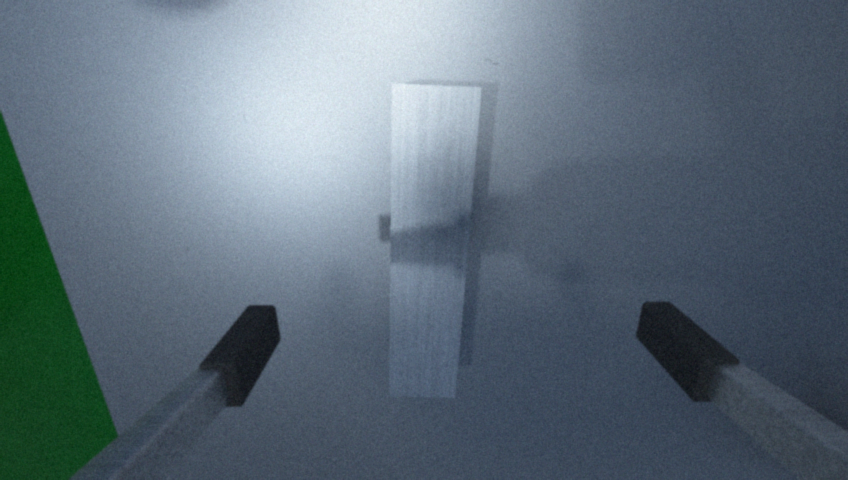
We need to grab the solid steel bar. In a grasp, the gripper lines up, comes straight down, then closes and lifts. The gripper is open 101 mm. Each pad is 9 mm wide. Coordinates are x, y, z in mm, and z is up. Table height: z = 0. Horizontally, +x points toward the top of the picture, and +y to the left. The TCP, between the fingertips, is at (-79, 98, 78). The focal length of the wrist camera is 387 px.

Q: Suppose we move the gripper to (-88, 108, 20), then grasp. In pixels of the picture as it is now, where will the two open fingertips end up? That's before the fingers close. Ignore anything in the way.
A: (306, 265) and (541, 263)

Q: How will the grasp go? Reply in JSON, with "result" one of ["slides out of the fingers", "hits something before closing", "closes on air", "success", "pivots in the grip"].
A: {"result": "success"}

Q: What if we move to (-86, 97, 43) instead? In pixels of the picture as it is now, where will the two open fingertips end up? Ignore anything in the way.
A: (317, 285) and (587, 283)

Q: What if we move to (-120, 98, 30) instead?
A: (329, 342) and (561, 340)

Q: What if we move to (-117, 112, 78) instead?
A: (250, 426) and (570, 423)

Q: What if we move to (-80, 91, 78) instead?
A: (306, 326) and (663, 323)

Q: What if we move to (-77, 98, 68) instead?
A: (290, 298) and (621, 295)

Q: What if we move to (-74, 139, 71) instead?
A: (146, 295) and (489, 292)

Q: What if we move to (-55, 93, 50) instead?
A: (315, 211) and (623, 208)

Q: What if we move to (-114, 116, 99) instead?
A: (201, 479) and (584, 475)
